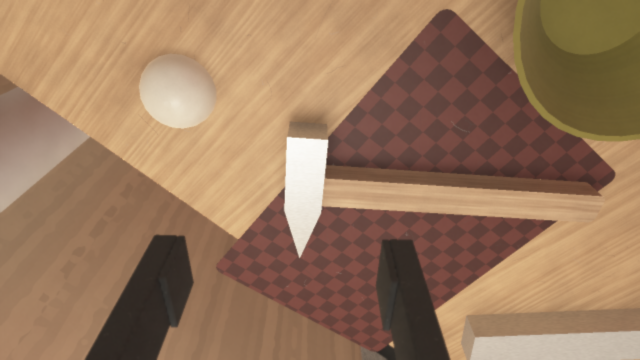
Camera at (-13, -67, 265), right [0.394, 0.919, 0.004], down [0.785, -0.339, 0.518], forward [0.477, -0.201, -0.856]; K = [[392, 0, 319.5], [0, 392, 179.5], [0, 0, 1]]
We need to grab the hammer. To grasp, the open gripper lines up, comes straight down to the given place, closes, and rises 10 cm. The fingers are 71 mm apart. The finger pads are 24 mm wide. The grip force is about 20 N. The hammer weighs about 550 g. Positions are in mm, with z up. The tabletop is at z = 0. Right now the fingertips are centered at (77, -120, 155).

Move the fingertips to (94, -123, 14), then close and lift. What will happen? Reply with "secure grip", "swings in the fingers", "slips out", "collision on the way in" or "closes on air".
secure grip
